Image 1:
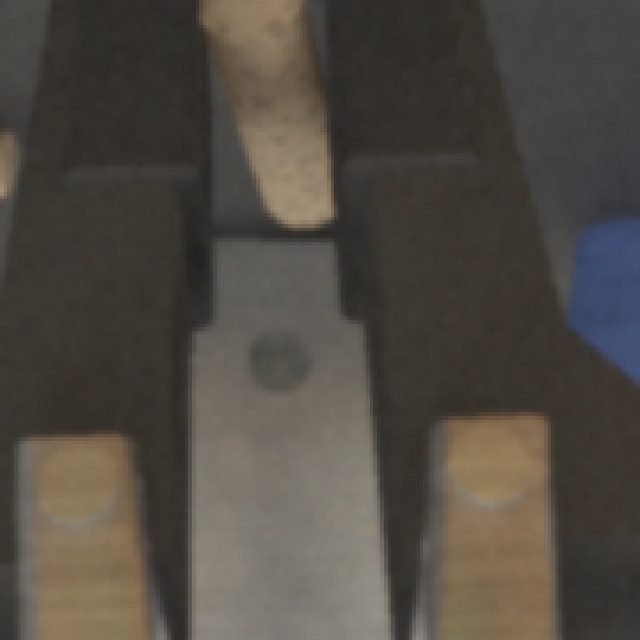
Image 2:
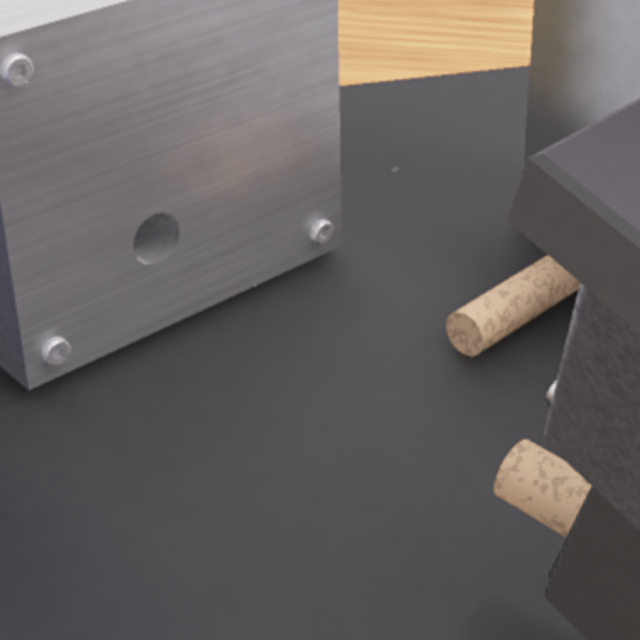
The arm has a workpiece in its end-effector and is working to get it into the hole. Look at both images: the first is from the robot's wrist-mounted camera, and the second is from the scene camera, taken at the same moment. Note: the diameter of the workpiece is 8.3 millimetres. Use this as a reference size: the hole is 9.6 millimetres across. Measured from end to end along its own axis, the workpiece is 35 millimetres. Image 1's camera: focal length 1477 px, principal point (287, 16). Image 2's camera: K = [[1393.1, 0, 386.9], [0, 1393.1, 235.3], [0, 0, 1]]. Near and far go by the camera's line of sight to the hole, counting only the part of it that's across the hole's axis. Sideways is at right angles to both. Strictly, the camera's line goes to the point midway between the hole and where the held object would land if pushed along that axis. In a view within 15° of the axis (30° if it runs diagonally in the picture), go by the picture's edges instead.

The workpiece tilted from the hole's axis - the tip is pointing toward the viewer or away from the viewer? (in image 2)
toward
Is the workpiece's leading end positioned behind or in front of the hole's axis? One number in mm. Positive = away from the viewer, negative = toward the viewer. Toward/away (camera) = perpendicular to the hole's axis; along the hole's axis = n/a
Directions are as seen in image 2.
-3.3
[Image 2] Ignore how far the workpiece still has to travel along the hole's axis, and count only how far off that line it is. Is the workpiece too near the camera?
Yes
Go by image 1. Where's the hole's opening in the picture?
(280, 360)
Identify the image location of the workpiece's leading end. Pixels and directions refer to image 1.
(305, 185)
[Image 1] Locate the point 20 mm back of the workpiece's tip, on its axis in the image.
(275, 86)
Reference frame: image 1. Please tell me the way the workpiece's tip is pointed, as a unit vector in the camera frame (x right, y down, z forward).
[0.14, 0.52, 0.85]
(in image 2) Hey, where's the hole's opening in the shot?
(156, 238)
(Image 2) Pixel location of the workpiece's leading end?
(512, 467)
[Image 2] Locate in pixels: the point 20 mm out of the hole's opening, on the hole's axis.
(228, 283)
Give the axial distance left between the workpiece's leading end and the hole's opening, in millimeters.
84.3
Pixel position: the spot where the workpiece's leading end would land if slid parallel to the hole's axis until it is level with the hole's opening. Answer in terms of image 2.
(142, 234)
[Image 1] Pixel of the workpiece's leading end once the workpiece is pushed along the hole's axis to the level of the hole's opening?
(298, 374)
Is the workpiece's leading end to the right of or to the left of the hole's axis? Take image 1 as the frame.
right
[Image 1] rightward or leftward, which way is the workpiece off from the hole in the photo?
rightward
